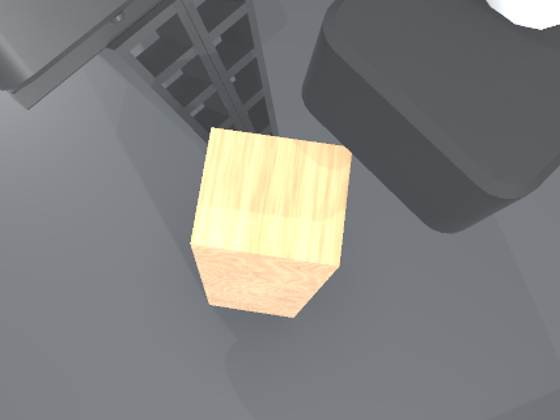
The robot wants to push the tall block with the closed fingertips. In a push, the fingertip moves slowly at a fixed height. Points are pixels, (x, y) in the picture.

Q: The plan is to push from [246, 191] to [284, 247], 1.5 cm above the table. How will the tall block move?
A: It slides, and turns clockwise by about 15° (seen from above).

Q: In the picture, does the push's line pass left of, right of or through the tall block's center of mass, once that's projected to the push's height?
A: Right of it

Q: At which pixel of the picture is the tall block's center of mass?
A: [262, 246]

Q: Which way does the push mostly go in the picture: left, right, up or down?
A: down
